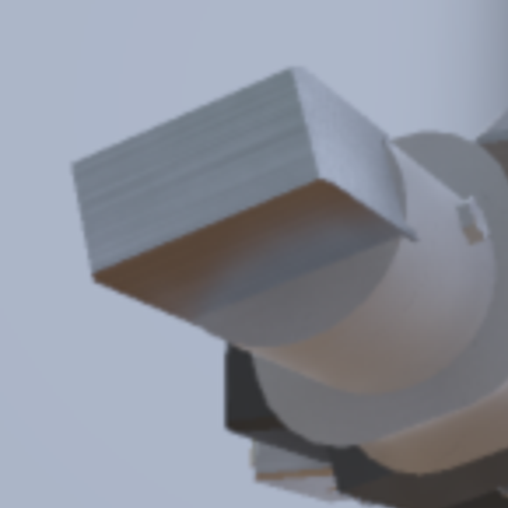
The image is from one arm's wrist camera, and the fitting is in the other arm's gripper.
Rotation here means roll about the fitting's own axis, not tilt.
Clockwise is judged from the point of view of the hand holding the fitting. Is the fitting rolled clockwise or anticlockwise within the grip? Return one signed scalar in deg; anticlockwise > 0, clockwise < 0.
-14.8

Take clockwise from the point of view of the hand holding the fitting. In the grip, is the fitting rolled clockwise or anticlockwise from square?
Clockwise

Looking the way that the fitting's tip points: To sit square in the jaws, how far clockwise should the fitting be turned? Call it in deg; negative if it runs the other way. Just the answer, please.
-14.8

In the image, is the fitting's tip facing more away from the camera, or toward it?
Toward
